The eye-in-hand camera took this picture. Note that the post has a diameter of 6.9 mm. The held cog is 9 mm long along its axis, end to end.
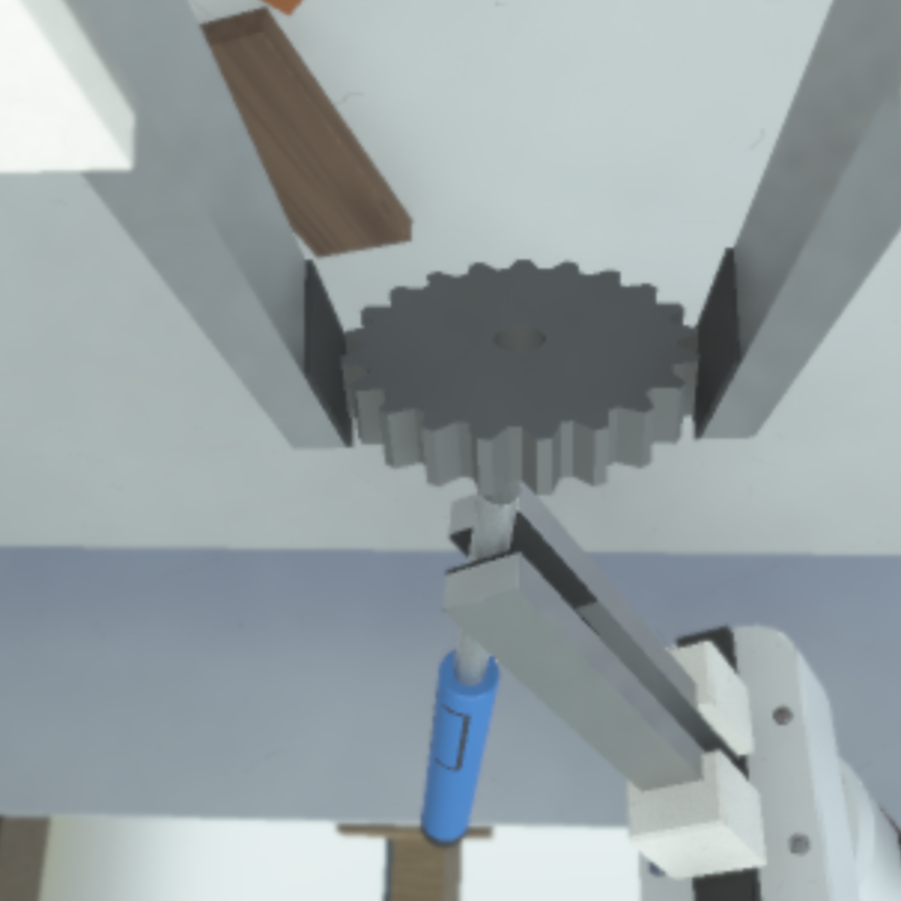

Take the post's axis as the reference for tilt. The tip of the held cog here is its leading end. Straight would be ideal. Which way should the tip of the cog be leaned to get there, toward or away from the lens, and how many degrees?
Away from the lens, 13.1°
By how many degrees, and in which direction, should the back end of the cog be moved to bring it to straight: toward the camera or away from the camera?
13.1°, toward the camera
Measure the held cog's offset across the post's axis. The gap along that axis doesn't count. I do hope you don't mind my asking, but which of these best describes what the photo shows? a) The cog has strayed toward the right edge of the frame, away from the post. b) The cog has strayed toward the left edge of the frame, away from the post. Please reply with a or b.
a
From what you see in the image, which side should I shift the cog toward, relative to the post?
The left
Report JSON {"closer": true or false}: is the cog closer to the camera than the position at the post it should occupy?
{"closer": true}
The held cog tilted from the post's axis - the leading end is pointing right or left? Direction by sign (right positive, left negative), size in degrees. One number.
9.4
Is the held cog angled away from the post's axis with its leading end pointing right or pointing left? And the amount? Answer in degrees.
right, 9.4°
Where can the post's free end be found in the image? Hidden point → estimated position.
[499, 488]
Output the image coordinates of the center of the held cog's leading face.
[520, 392]
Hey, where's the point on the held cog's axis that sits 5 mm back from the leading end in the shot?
[520, 361]
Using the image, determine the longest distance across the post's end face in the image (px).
42 px
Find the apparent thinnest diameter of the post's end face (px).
32 px
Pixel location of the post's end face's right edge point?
[520, 492]
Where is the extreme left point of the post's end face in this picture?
[478, 485]
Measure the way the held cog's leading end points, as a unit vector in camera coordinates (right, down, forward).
[0.03, 0.75, 0.66]
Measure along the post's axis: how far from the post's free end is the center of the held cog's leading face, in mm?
25 mm
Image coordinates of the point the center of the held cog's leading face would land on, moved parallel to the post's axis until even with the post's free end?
[502, 498]
